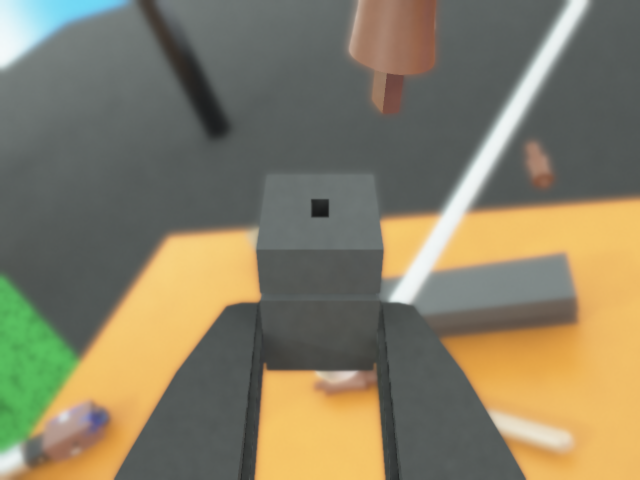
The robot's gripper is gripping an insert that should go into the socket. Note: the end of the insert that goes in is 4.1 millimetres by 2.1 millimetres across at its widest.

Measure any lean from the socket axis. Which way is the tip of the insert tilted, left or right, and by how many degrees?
Left, 2.3 degrees
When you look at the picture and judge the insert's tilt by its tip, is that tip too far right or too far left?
The tip is too far left.
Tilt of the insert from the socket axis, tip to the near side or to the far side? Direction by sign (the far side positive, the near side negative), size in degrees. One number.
-0.8
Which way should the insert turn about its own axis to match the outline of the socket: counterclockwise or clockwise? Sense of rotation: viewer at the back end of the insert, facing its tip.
clockwise
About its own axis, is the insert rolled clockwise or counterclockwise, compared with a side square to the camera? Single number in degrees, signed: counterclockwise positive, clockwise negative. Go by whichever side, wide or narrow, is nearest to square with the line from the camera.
22.3
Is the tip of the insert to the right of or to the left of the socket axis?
right
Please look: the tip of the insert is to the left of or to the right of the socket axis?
right
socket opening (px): (320, 208)
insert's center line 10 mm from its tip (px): (394, 19)
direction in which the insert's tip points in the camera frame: [-0.04, 0.80, 0.60]
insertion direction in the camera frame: [0.00, 0.79, 0.61]
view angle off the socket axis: 55.3°
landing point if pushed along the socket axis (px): (377, 209)
